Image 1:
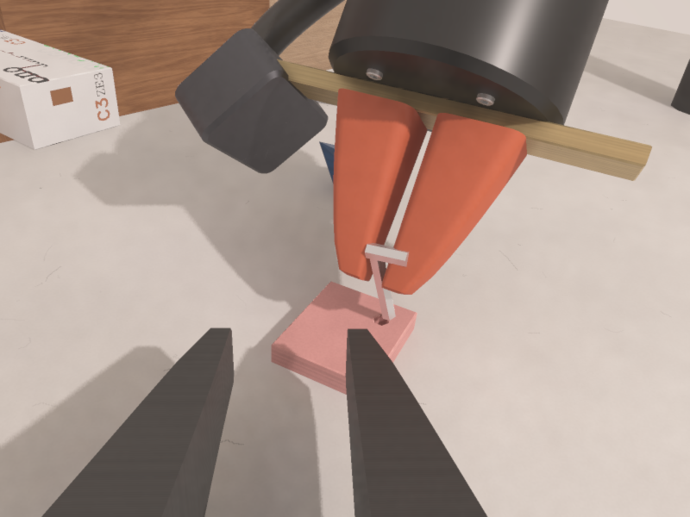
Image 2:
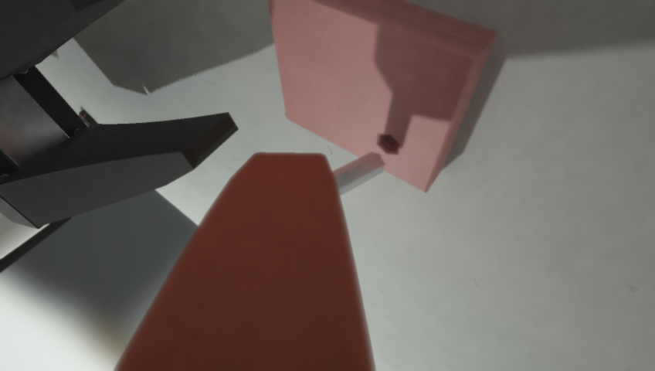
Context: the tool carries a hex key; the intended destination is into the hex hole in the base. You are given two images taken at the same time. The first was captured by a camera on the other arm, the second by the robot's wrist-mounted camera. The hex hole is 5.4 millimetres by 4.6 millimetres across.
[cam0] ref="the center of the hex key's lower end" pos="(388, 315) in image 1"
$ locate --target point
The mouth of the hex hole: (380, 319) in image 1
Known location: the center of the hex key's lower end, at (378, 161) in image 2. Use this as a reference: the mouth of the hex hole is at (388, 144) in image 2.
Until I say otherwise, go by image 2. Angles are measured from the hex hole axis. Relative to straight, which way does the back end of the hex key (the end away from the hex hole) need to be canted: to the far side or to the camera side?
Far side

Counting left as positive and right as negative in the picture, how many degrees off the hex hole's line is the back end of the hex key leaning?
19°

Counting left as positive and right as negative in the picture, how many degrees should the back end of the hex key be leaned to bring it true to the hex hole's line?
-19°

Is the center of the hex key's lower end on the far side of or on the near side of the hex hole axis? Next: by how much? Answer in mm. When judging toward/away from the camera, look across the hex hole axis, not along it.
Far side, 2.6 mm

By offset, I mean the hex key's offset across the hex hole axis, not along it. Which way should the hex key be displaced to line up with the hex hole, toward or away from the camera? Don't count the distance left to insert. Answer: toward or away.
toward

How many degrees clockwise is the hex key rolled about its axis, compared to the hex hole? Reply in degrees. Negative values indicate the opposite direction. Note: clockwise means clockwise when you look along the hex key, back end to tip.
+1

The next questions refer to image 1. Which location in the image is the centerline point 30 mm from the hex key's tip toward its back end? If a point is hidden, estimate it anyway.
(376, 253)

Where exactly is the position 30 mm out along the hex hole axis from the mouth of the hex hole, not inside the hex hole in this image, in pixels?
(392, 247)

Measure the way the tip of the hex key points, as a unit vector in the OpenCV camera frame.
[0.19, 0.70, 0.69]

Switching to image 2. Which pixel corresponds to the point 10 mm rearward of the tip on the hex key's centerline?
(342, 180)

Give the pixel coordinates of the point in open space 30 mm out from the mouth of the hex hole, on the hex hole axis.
(300, 249)

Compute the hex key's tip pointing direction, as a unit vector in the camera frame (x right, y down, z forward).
[0.79, -0.41, 0.46]

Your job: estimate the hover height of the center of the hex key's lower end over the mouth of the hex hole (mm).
3.3 mm

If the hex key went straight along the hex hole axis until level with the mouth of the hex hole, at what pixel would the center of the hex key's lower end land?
(385, 152)

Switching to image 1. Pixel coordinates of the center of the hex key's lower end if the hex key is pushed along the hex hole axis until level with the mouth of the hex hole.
(387, 322)
